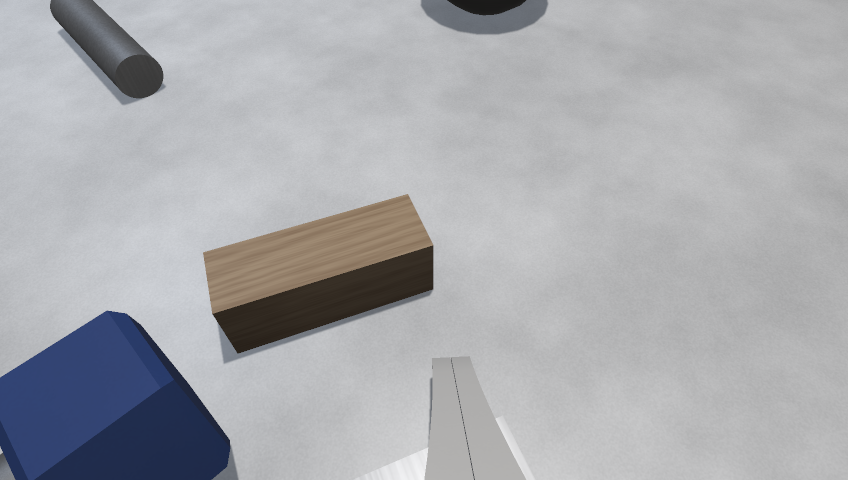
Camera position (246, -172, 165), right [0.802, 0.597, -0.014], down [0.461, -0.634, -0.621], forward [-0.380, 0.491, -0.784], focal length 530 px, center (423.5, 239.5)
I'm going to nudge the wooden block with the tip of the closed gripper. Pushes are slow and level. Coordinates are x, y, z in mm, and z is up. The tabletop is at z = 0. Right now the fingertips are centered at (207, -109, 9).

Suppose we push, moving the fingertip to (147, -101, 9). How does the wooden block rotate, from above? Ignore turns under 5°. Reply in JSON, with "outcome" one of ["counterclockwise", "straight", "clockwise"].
{"outcome": "counterclockwise"}

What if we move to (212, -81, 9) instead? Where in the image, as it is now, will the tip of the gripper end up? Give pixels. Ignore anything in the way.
(510, 308)

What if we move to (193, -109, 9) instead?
(416, 339)

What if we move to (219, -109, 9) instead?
(483, 384)

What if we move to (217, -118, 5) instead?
(460, 407)

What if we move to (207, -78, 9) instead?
(500, 296)
